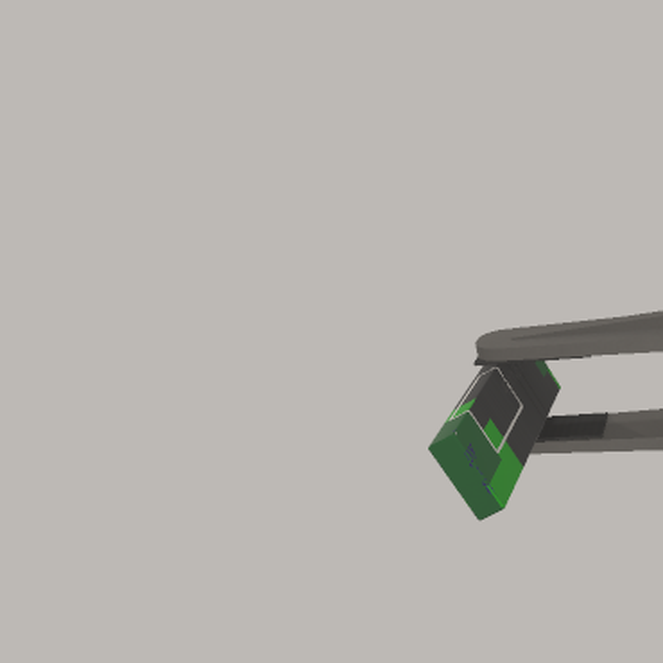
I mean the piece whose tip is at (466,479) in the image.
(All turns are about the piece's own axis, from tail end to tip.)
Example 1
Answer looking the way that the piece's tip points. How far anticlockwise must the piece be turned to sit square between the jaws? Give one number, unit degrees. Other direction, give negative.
24

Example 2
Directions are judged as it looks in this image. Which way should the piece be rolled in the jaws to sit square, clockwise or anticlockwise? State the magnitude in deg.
24° clockwise

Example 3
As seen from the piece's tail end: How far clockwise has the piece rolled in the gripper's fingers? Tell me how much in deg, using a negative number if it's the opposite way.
24

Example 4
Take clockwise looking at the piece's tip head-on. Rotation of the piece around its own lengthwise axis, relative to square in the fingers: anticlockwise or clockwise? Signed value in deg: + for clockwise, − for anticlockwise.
-24
